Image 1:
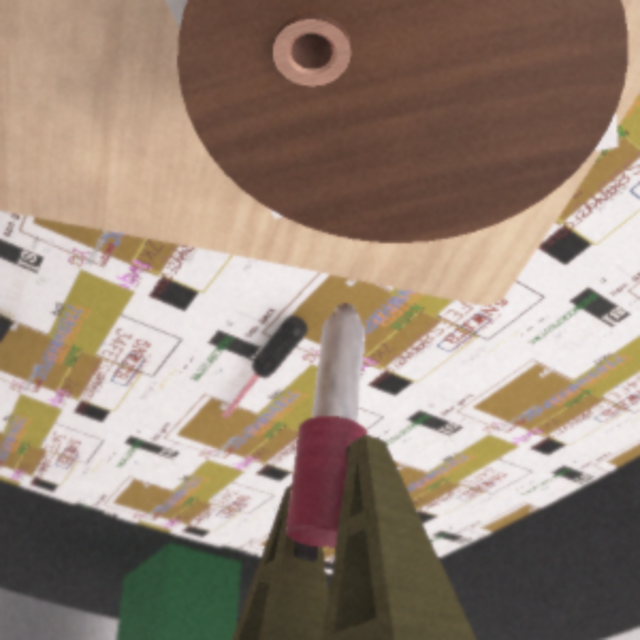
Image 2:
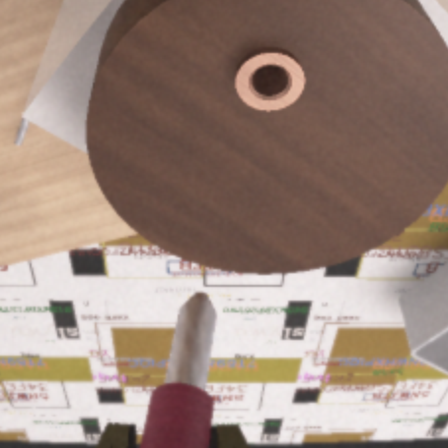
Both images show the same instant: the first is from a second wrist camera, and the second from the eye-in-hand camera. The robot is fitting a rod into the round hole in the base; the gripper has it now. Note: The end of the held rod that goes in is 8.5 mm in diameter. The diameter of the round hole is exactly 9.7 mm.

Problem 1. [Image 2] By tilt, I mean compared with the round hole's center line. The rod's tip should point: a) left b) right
a
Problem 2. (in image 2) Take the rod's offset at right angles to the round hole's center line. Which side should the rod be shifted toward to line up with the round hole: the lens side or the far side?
the lens side
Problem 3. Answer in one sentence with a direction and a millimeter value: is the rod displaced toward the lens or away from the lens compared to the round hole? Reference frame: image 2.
It is displaced 20 mm away from the lens.
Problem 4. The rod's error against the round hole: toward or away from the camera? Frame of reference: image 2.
Away
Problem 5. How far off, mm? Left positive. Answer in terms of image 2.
21 mm
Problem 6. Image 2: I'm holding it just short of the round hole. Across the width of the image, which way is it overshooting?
To the left.
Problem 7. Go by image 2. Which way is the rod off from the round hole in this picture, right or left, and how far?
Left, 21 mm
